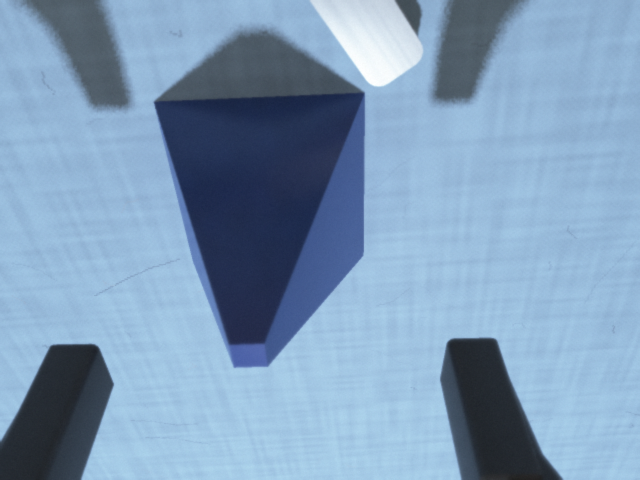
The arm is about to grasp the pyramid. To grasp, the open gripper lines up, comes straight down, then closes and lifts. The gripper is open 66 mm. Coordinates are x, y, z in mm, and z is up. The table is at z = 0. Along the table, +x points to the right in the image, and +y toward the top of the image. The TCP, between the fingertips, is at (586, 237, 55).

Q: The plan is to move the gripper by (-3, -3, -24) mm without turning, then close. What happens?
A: It's held firmly, and lifts cleanly.
